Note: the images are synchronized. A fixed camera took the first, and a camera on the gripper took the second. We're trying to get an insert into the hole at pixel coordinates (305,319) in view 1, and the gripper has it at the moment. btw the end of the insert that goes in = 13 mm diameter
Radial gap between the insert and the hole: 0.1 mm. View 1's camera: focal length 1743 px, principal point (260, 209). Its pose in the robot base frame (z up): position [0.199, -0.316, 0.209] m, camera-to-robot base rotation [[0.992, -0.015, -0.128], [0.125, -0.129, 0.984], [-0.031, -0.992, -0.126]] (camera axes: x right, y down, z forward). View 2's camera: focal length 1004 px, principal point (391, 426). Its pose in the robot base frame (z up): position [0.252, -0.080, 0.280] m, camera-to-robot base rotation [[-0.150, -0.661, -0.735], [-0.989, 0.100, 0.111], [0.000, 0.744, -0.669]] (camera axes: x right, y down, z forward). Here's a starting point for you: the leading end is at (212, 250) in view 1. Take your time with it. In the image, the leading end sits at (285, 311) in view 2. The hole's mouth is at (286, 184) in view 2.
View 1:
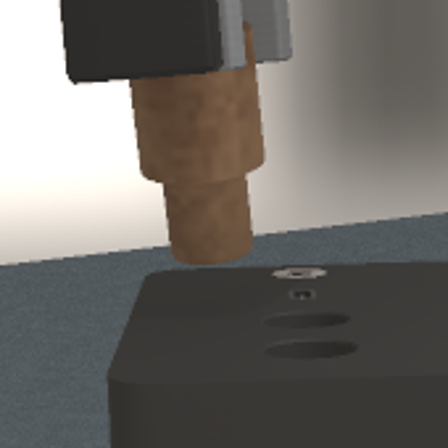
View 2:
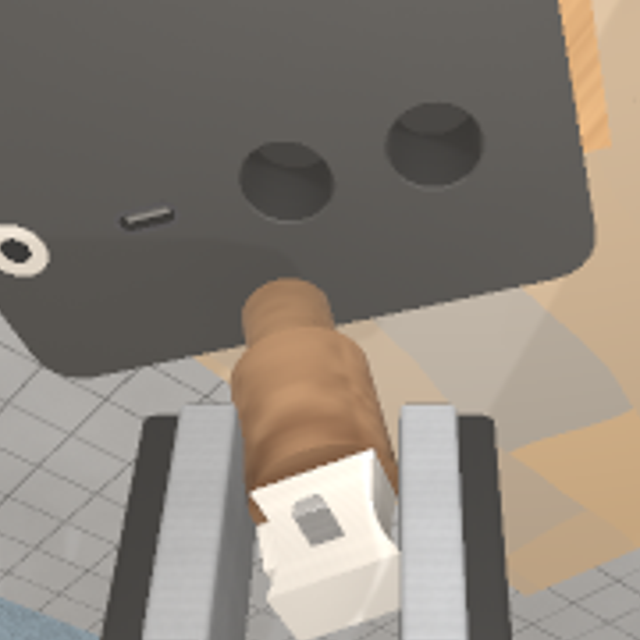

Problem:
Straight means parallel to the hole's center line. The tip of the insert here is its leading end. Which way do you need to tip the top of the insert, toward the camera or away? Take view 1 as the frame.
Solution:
away
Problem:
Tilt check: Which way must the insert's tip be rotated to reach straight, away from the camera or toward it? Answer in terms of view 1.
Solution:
The tip must be rotated 12° toward the camera.
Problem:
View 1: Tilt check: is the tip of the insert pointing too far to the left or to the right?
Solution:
right
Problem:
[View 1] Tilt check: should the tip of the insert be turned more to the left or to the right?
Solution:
left
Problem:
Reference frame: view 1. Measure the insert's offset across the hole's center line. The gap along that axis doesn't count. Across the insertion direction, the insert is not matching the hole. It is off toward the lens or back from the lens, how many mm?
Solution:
Back from the lens, 4.7 mm.
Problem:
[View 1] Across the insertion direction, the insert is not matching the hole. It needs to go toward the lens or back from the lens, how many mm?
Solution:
Toward the lens, 4.7 mm.
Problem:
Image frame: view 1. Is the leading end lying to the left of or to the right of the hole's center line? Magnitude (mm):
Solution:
Left, 14.2 mm
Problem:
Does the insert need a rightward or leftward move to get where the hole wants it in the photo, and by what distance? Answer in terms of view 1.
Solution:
Rightward, 14.2 mm
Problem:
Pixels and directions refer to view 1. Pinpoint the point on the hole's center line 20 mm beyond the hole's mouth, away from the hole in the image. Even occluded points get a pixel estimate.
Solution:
(302, 189)
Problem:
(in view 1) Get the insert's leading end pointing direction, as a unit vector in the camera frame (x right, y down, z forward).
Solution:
[0.10, 0.94, 0.32]
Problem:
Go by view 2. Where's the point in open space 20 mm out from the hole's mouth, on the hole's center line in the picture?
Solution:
(275, 274)
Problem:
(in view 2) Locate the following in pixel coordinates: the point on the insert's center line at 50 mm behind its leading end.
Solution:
(348, 599)
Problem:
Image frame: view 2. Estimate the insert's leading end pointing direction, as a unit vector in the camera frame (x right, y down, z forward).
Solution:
[-0.21, -0.73, 0.65]
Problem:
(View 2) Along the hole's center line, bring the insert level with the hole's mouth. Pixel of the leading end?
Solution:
(290, 266)
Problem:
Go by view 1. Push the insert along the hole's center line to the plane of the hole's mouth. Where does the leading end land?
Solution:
(214, 316)
